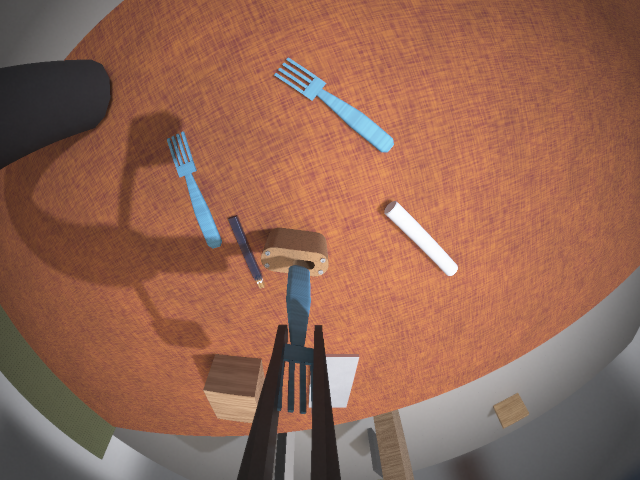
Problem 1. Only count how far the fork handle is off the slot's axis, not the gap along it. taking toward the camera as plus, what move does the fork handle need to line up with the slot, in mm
-5 mm

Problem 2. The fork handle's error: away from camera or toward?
Toward the camera.

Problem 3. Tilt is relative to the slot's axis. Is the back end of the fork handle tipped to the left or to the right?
right

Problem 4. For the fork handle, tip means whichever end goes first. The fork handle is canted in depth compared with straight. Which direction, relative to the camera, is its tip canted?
Toward the camera

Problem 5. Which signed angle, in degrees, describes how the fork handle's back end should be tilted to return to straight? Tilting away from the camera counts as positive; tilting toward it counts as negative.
-2.3°

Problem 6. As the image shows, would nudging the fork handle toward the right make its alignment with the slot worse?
No

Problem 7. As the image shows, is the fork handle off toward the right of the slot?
No

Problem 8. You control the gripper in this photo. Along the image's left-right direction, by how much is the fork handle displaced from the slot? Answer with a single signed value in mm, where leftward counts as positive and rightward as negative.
+3 mm

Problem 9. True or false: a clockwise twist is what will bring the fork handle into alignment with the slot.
False

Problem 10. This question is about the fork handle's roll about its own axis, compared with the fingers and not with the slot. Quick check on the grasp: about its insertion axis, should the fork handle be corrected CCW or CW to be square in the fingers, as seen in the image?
CCW
